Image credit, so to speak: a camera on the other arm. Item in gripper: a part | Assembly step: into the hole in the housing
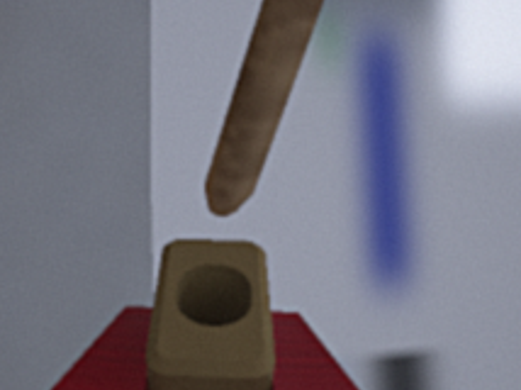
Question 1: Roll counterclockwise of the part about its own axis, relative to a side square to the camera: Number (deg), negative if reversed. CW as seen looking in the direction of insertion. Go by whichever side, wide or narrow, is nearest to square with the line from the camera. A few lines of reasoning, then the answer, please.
Across its leading end, its midline runs from x=214, y=201 to x=231, y=214
Square to the camera, that would run from x=211, y=204 to x=234, y=211
So it's rolled about 29° clockwise
Answer: -29
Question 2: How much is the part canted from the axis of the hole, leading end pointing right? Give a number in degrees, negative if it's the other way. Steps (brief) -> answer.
Leading end at x=222, y=208
30 mm back along its center line: x=282, y=33
If it were straight, that would be at x=231, y=24
The difference has a component of 51.1 px right
At about 7.3 px/mm, that's 51.1 / 7.3 = 7.0 mm
Its tail end leans asin(7.0 / 30) = 13° that way, so its leading end points left
Answer: -13
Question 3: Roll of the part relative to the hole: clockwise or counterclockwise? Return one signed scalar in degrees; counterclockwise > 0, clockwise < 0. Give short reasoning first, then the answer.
Across its leading end, its midline runs from x=214, y=201 to x=231, y=214
Matched to the hole, that would run from x=211, y=205 to x=234, y=210
So it's rolled about 39° clockwise
Answer: -39
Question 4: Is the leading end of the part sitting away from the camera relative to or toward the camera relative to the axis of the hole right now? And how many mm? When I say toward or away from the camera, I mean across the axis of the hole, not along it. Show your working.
Leading end at x=222, y=208, hole at x=214, y=293
Gap along the axis ≈ 20.3 mm
Pushed straight in, it lands at x=218, y=299
Its miss has a component of 6.4 px toward the camera
Scale that way ≈ 3.68 px/mm
Offset = 6.4 / 3.68 = 1.7 mm
Answer: toward, 1.7 mm
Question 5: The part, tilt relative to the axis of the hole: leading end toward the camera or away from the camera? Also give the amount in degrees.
0 degrees
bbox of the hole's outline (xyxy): [176, 264, 252, 326]
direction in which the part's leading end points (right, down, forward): [-0.28, 0.80, 0.52]
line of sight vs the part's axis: 57 degrees
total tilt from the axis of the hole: 13 degrees
